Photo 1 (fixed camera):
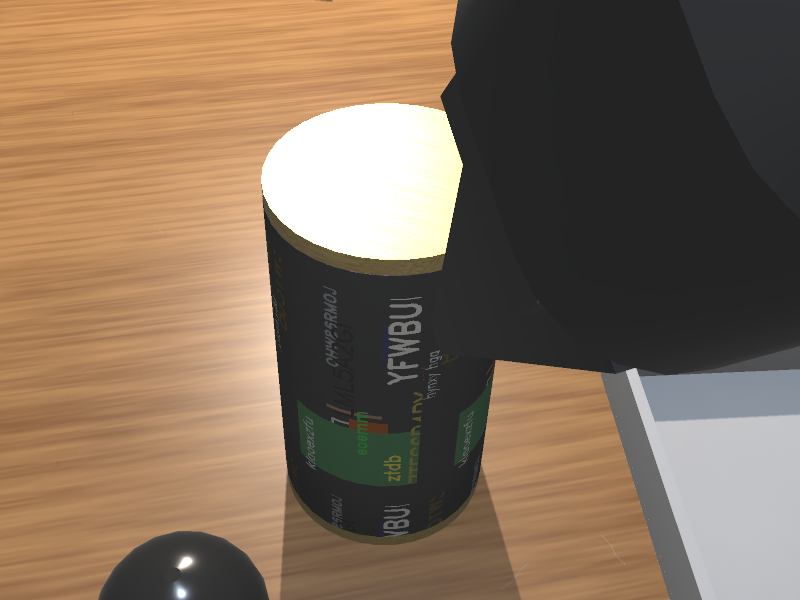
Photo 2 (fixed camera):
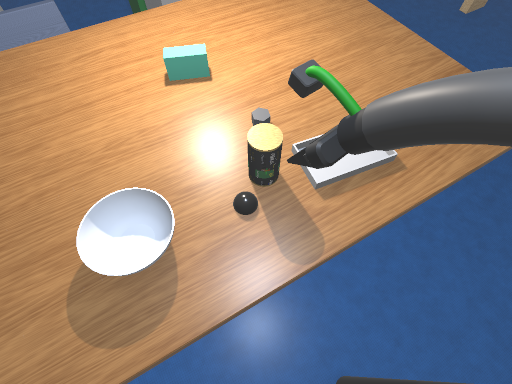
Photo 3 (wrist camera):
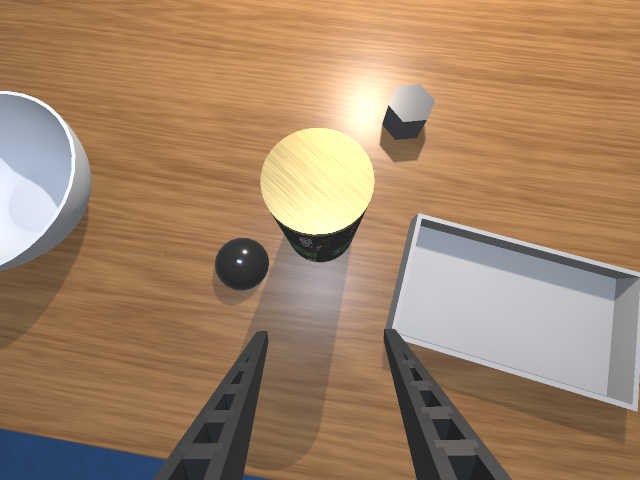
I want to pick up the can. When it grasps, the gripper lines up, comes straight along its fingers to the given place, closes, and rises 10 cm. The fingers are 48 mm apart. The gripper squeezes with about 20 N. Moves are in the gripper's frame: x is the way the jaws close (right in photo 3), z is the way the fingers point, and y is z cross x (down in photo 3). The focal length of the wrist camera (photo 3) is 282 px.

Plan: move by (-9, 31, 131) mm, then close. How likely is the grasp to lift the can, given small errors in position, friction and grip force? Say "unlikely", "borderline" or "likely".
unlikely

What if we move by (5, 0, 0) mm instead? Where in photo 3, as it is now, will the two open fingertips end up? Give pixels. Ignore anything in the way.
(280, 336) and (396, 333)

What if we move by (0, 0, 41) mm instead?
(280, 283) and (368, 281)
